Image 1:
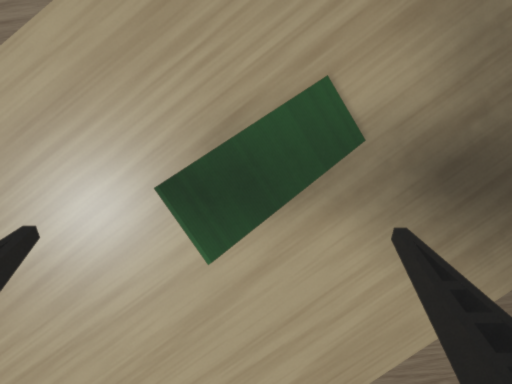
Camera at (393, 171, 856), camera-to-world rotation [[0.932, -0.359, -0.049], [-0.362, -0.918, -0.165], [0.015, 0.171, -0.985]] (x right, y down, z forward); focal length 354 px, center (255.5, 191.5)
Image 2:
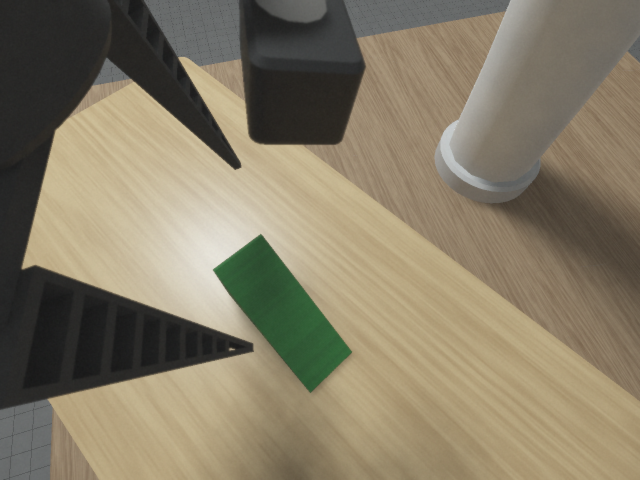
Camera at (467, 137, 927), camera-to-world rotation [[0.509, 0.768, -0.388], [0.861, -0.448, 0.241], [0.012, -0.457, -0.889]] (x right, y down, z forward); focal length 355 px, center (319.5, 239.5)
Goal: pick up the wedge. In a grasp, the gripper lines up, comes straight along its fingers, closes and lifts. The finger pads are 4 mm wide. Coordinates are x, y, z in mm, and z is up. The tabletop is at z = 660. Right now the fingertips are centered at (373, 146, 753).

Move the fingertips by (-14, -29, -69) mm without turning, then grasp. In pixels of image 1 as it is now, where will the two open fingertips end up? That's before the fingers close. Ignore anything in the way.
(121, 254) and (330, 255)

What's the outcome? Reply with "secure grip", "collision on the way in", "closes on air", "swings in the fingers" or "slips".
closes on air

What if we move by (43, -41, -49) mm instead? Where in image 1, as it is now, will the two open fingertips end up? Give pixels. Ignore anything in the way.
(233, 249) and (467, 250)

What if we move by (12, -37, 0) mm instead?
(127, 324) and (463, 325)

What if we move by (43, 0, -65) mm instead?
(202, 160) and (425, 162)

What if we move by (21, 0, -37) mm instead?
(140, 187) and (405, 189)

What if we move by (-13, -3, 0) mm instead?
(4, 254) and (355, 255)
